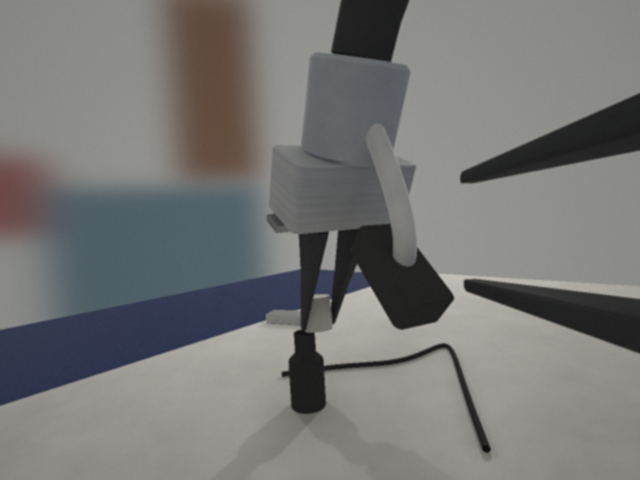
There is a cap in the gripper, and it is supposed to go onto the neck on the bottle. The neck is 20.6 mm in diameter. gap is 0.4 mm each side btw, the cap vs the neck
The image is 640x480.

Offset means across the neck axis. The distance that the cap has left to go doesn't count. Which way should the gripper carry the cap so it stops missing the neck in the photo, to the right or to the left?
It should carry it to the left.
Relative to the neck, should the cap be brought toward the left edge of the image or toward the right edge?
It should be brought toward the left edge.
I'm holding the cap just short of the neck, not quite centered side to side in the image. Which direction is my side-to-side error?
Rightward.
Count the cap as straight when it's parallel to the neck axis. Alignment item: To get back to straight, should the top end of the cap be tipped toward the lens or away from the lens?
The top end should be tipped 5.2° toward the lens.
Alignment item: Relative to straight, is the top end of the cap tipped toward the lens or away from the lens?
The top end is tipped 5.2° away from the lens.
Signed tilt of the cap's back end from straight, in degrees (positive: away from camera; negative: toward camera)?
+5.2°
